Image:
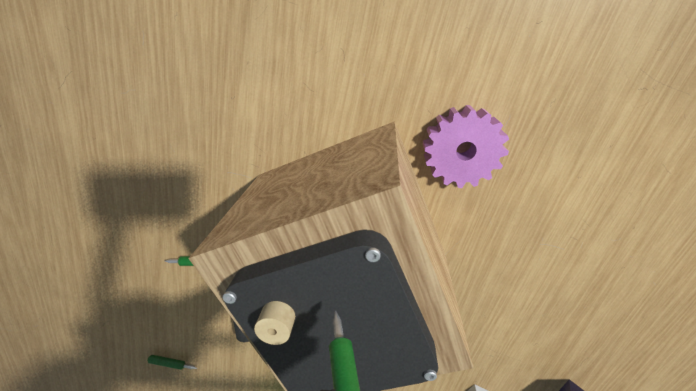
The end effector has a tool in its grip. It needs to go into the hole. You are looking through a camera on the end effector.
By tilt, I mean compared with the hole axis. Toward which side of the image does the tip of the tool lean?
Left
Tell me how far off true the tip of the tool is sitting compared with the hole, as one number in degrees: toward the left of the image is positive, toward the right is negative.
16°
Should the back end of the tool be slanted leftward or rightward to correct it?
It should be slanted leftward.
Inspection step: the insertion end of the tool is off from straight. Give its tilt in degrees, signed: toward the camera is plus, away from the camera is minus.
4°
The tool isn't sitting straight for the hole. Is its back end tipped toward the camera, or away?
Away
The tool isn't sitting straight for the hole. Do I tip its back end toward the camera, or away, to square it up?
Toward
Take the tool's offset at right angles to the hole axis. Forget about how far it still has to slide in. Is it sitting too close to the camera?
Yes
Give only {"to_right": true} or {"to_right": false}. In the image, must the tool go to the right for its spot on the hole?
{"to_right": false}
